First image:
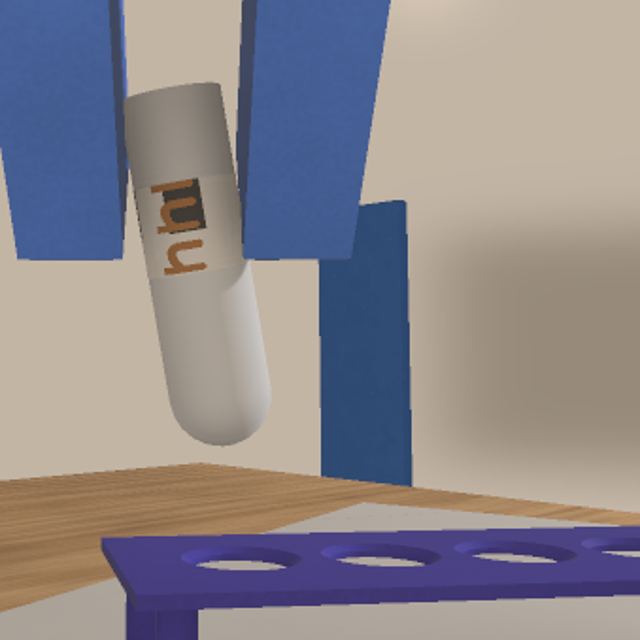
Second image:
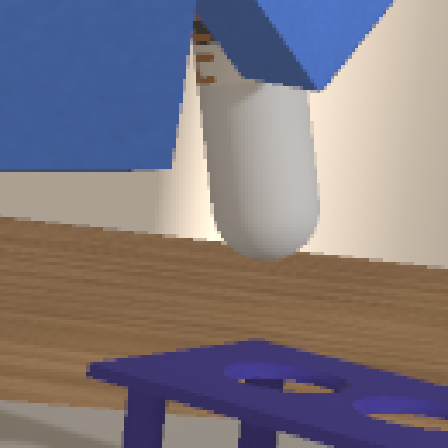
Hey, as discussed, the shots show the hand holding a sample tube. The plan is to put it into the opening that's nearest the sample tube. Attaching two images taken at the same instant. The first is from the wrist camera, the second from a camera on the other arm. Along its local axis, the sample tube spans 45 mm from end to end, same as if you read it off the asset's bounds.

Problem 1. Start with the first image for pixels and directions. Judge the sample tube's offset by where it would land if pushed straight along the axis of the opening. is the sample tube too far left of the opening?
yes
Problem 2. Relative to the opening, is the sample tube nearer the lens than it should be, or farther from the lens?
Nearer
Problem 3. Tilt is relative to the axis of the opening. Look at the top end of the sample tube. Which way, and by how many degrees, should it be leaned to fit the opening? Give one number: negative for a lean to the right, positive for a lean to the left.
-9°
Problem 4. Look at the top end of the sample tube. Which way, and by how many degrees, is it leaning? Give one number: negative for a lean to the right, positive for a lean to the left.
+9°
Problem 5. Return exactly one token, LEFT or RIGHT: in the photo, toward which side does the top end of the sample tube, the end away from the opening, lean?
LEFT
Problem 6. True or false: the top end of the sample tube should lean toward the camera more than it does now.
False
